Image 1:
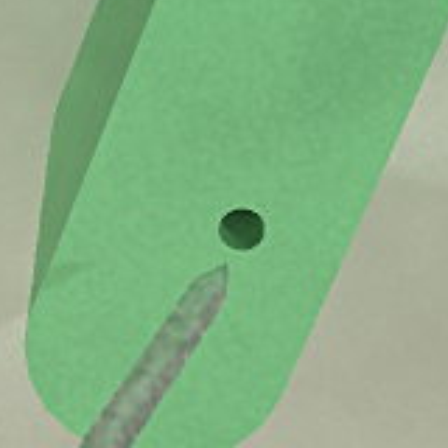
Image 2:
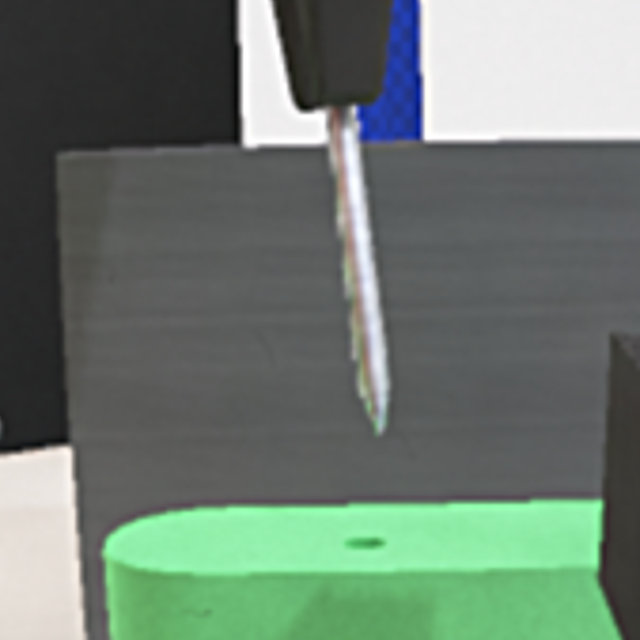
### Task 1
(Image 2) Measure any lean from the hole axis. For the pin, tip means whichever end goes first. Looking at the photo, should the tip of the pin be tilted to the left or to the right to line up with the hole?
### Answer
To the left.

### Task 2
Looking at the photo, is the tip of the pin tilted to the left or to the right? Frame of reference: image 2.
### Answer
To the right.

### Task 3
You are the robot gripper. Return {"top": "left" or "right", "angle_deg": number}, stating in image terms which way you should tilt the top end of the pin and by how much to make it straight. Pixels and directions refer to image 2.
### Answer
{"top": "right", "angle_deg": 6}

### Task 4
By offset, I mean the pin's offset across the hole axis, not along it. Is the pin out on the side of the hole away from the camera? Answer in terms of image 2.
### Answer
Yes

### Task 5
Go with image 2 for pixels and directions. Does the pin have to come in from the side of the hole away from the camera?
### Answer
Yes

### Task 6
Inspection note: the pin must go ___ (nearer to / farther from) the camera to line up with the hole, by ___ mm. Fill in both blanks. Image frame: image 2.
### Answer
Nearer to, 2 mm

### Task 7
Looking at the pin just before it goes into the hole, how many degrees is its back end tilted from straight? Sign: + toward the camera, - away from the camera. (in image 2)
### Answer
-20°

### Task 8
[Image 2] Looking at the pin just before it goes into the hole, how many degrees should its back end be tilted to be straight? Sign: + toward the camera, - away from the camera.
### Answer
+20°

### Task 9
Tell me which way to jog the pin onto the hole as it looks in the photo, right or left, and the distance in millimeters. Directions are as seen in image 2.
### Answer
Left, 2 millimeters

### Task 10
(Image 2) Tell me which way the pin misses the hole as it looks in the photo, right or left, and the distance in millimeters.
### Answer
Right, 2 millimeters

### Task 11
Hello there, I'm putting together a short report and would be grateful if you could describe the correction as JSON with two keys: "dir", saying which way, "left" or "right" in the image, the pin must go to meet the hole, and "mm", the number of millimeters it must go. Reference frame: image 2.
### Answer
{"dir": "left", "mm": 2}
